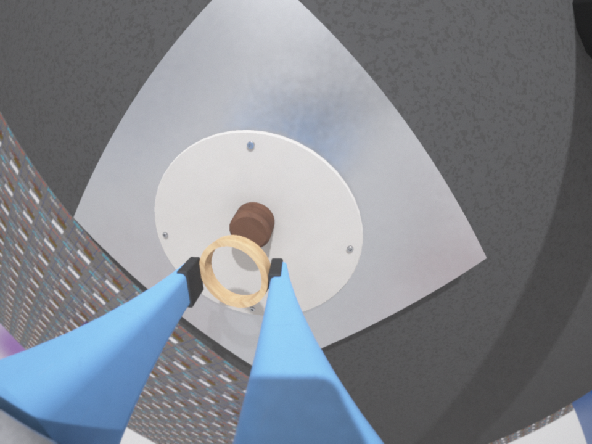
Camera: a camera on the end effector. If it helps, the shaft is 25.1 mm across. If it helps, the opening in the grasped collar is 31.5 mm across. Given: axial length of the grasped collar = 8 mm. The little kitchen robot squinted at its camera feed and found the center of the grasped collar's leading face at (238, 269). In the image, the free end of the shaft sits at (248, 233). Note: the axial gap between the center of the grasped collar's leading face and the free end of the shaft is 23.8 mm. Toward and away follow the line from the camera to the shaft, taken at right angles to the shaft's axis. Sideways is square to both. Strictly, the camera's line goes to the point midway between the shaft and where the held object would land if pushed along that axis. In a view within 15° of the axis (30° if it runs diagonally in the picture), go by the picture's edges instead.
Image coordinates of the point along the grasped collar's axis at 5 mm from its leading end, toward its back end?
(234, 273)
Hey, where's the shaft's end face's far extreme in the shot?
(243, 246)
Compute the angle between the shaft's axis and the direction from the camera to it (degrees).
35 degrees
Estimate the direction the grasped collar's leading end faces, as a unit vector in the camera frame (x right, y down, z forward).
[0.22, -0.29, 0.93]
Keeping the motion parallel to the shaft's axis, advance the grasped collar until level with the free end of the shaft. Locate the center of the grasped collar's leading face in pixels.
(249, 243)
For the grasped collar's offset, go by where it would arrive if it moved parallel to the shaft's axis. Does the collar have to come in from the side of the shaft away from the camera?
Yes
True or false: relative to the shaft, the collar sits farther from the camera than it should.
True
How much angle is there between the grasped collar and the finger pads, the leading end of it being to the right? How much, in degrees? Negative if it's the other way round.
13
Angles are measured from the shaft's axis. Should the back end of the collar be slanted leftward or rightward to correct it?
It should be slanted rightward.
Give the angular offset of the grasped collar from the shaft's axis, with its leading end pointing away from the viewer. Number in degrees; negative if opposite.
8
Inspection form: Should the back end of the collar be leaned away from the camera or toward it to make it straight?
The back end should be leaned 8° away from the camera.
